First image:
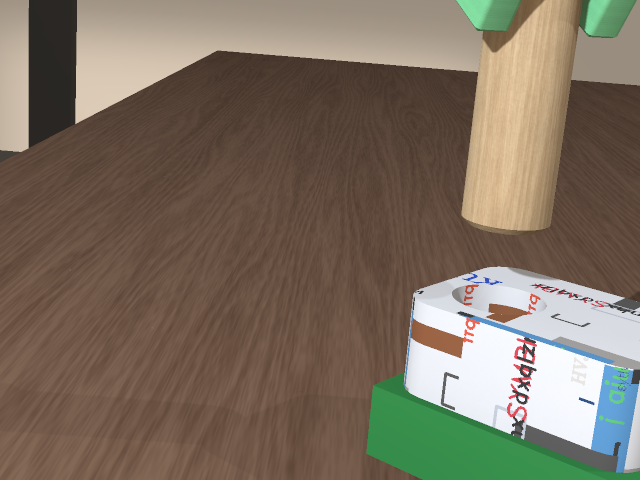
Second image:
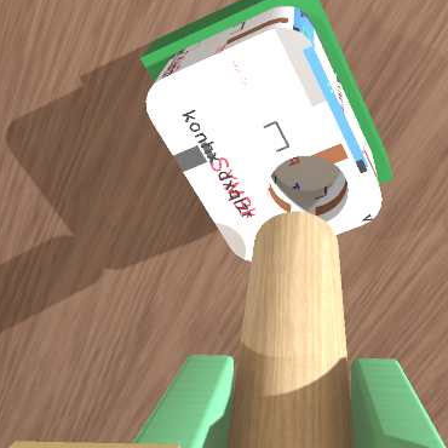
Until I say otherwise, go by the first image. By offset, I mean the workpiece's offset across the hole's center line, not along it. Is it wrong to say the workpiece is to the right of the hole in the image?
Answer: Yes
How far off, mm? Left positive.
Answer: 1 mm
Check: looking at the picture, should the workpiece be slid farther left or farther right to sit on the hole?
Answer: Farther right
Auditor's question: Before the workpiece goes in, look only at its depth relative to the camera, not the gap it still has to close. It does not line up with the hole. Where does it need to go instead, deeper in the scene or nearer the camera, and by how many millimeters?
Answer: Nearer the camera, 7 mm
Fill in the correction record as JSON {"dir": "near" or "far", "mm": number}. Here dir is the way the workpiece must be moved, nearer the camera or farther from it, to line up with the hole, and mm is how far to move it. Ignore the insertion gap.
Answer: {"dir": "near", "mm": 7}
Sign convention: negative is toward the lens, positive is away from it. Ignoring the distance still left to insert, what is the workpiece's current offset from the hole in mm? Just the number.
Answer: 7
